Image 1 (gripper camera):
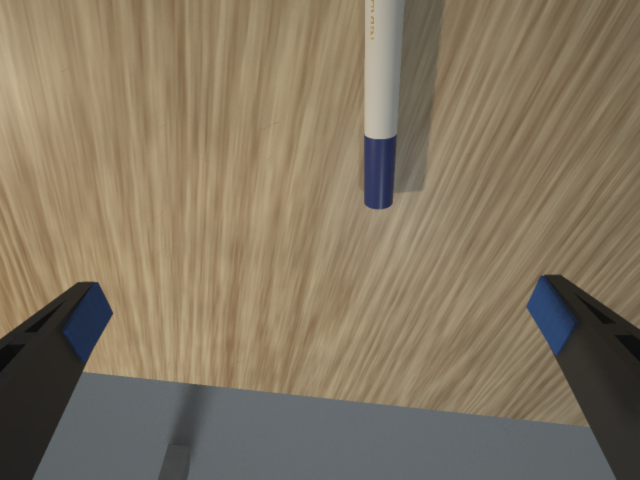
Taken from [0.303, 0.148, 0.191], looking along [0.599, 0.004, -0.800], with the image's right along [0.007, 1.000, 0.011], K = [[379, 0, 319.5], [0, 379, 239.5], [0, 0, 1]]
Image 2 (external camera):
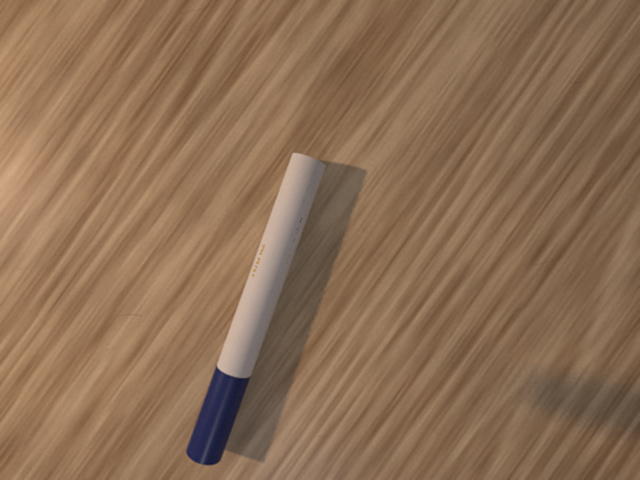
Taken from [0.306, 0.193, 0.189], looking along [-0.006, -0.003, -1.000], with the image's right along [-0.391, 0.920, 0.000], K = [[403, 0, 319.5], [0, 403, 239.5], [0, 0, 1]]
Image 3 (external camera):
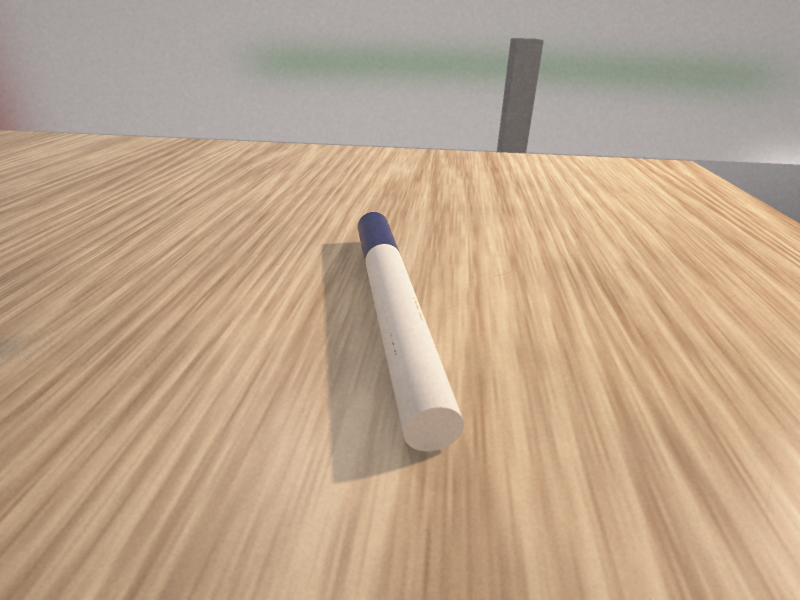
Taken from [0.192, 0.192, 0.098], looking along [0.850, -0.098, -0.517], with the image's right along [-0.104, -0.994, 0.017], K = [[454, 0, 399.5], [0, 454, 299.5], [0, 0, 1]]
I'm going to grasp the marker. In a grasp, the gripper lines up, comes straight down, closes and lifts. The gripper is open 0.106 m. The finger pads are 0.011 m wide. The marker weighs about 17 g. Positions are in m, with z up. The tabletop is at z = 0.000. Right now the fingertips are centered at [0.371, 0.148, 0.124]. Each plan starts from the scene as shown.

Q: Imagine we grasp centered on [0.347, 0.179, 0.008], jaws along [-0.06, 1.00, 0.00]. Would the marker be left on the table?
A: No.

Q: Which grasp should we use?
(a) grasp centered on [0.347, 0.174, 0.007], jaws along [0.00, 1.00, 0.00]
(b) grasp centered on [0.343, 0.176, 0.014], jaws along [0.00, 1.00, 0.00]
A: (a)

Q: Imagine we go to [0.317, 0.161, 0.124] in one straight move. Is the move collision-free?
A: Yes.

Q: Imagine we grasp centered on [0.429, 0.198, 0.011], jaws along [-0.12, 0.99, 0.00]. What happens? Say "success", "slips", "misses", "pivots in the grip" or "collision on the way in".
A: misses

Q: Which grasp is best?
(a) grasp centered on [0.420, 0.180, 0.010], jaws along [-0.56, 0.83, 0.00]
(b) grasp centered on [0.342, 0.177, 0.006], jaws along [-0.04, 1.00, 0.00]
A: (b)

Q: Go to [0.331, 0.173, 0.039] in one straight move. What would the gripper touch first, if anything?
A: Nothing

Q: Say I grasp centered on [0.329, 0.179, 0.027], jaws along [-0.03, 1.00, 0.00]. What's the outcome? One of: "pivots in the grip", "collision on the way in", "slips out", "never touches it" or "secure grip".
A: never touches it

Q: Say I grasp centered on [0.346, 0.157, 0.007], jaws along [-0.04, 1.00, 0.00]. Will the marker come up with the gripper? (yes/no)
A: yes

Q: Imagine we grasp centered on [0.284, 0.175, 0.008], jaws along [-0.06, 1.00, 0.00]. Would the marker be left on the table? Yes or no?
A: No

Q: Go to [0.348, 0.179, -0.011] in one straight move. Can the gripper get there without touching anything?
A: No
